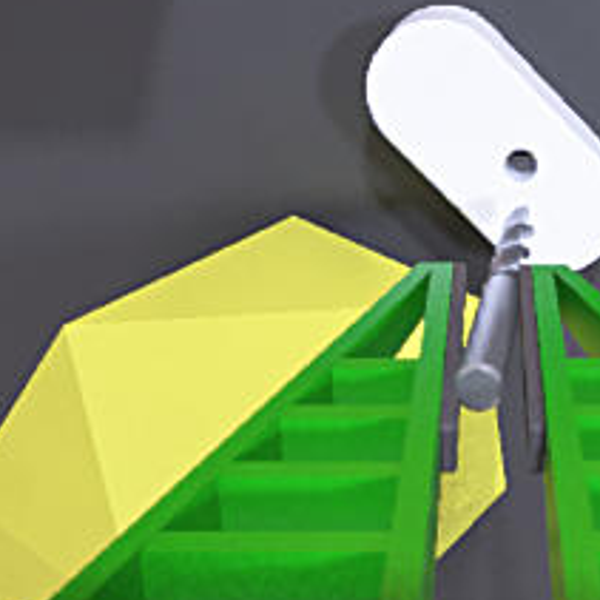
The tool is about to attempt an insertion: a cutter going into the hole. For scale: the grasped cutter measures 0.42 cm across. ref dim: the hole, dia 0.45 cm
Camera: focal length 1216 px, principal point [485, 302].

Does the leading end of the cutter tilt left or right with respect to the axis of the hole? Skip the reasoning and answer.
right

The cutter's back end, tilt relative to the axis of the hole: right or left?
left

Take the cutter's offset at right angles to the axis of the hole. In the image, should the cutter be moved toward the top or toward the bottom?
Top

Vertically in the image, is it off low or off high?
Low
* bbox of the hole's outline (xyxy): [503, 149, 537, 182]

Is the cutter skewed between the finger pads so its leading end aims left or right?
right

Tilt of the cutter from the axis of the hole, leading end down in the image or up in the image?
down

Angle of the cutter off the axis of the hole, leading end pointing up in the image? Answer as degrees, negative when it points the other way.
-3
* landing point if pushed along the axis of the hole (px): [521, 202]
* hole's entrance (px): [520, 166]
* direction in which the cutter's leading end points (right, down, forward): [0.08, -0.29, 0.95]

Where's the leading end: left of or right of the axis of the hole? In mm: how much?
0 mm
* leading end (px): [521, 219]
